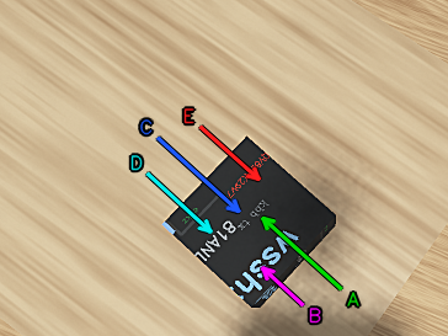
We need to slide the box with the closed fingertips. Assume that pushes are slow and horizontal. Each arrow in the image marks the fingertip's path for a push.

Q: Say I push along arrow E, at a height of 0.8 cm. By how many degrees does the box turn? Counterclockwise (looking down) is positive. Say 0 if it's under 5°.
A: -29
